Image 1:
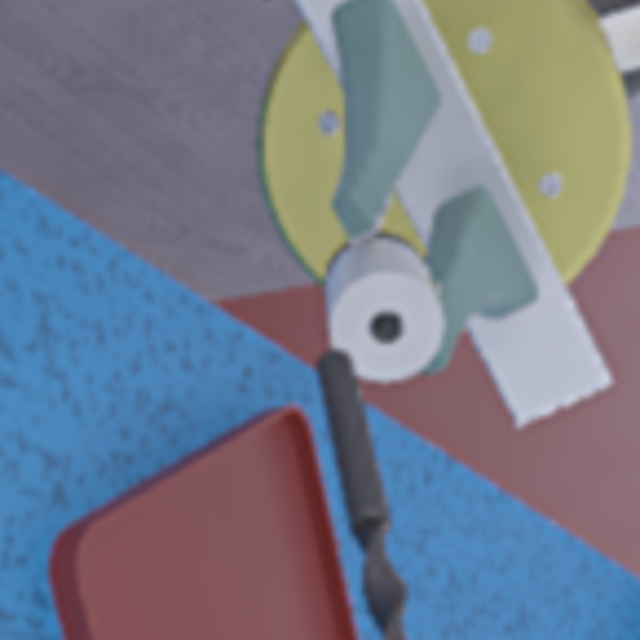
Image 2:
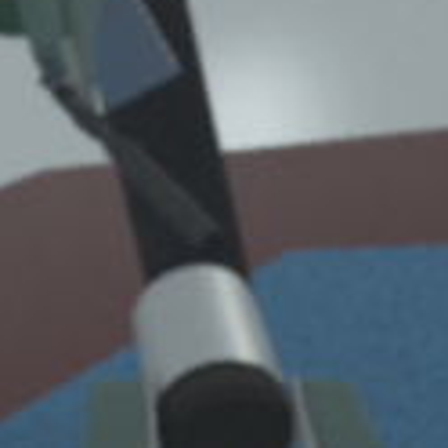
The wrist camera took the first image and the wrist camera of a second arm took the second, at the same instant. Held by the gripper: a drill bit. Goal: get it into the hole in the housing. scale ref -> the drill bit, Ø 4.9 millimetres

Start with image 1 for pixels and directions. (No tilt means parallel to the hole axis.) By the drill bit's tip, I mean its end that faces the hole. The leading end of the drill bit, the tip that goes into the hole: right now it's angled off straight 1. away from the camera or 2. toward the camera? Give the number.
2
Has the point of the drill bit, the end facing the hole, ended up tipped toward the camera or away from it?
Toward the camera
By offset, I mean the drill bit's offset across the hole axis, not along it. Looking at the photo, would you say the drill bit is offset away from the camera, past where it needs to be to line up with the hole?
No
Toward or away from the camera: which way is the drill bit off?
Toward the camera
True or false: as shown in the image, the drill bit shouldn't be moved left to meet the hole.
True
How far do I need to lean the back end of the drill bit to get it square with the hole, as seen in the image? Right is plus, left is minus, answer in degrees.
-2°
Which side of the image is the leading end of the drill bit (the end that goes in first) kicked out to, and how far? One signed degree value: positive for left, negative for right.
2°
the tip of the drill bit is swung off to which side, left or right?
left
